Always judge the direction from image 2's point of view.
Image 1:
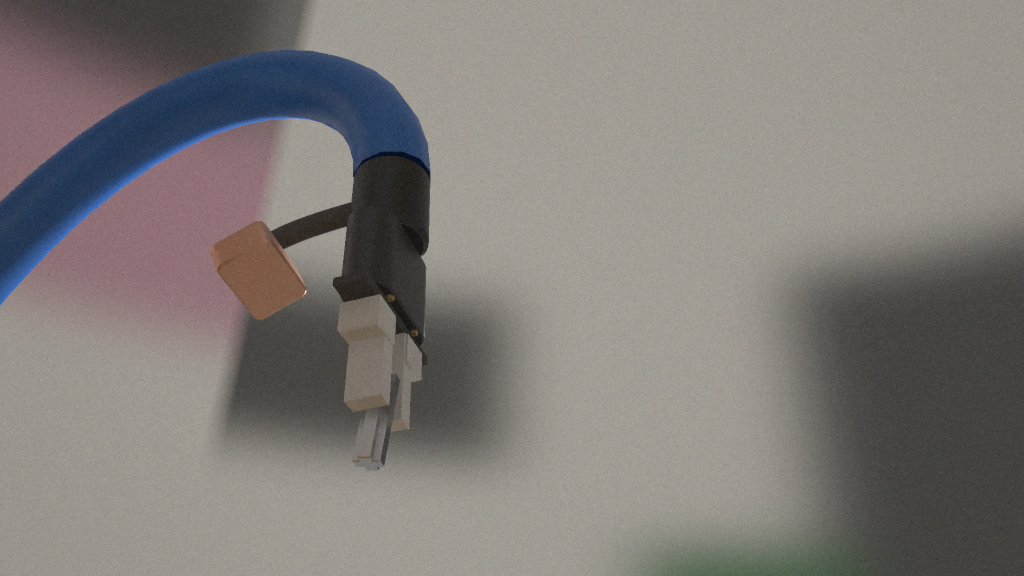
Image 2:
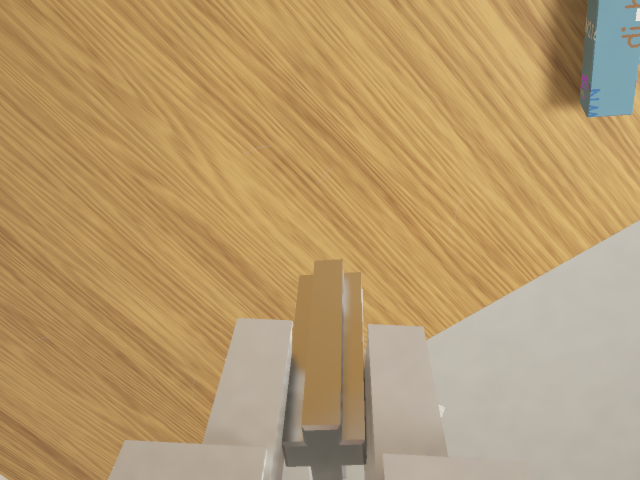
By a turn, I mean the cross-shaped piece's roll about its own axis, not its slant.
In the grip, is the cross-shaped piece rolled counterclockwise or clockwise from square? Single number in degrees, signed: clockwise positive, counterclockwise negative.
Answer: -7
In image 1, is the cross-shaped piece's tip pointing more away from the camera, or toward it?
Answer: Toward
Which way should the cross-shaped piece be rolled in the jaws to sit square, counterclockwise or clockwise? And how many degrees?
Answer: Clockwise, 7 deg
